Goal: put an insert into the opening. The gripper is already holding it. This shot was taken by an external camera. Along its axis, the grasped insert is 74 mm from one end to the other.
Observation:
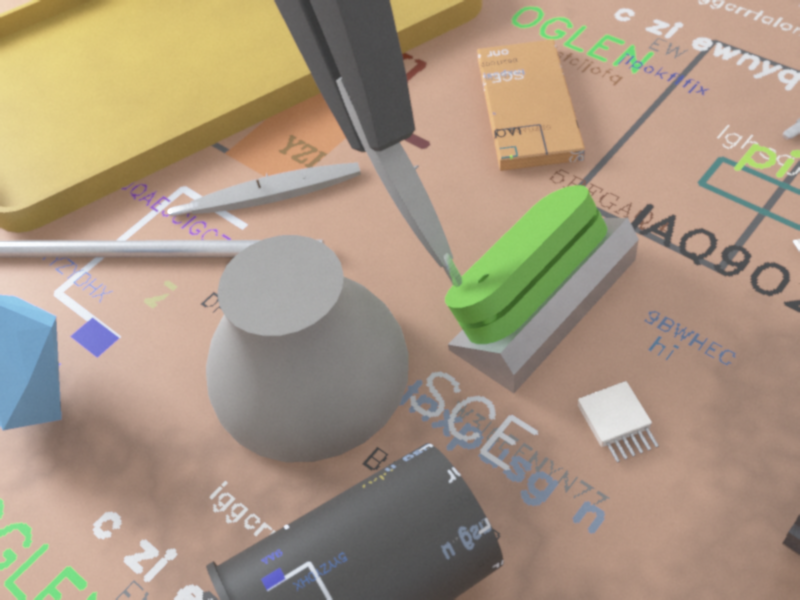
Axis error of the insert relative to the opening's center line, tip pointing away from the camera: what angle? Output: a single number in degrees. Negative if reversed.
-1

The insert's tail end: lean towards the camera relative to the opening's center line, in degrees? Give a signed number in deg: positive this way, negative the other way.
-1

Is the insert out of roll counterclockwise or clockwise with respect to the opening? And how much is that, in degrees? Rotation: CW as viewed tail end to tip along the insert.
Hard to tell from this view: probably between 18° clockwise and 18° counterclockwise. A closer look or another angle would help.

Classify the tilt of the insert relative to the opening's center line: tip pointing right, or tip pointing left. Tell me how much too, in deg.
left, 3°

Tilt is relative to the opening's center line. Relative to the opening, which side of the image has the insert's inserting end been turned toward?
Left

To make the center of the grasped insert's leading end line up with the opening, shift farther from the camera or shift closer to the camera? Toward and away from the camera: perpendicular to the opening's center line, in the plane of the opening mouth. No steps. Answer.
closer

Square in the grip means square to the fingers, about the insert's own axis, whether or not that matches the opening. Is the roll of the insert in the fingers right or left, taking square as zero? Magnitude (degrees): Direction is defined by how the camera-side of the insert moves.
Unclear from this view: somewhere between 8° left and 28° right. A closer look or another angle would help.
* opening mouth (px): [483, 278]
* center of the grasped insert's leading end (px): [459, 284]
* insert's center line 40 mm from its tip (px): [399, 176]
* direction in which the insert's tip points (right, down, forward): [0.47, 0.80, 0.37]
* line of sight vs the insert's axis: 67°
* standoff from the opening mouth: 0.0016 m
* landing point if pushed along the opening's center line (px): [461, 288]
